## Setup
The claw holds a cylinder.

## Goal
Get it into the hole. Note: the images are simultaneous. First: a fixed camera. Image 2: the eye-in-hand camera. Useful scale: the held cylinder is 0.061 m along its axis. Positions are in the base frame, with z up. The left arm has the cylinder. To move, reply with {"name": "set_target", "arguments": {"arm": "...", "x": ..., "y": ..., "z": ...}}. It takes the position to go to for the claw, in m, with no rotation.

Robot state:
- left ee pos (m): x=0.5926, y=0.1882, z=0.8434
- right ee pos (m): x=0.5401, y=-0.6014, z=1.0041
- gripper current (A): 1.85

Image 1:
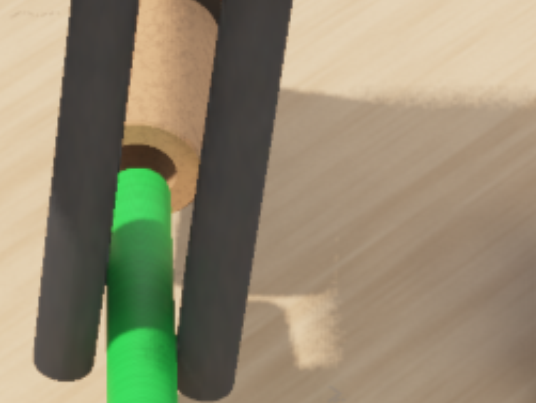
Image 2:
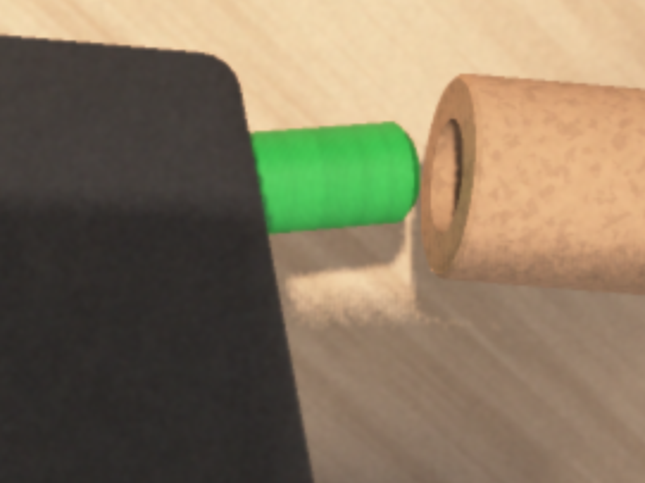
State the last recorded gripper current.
1.85 A
